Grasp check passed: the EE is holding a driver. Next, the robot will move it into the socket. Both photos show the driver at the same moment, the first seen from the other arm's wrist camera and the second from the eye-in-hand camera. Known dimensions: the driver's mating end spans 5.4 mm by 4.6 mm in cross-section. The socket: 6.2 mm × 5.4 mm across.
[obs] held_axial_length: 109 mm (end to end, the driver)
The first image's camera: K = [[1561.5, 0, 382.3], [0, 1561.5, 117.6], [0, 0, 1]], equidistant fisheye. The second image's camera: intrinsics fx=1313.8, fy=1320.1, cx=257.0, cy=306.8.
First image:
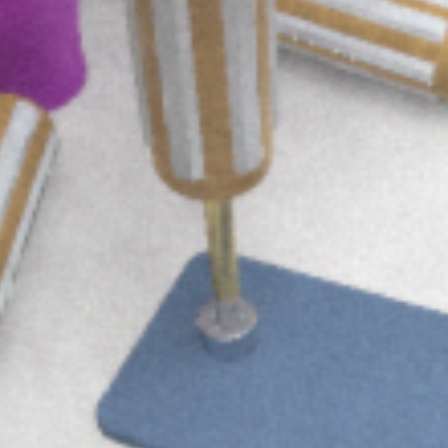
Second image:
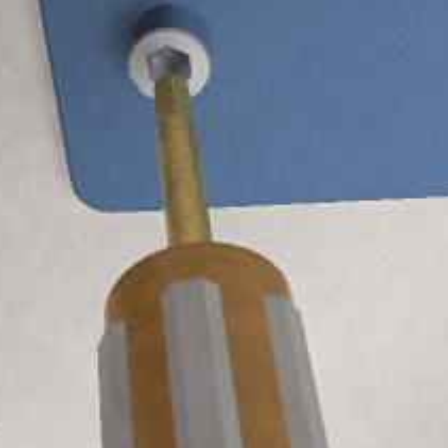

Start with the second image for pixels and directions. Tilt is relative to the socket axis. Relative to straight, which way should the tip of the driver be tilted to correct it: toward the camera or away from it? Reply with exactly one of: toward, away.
away

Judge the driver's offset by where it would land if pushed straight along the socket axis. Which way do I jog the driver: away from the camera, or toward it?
away

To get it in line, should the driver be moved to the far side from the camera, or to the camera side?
To the far side from the camera, 0.7 mm.

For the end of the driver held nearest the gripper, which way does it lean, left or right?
right
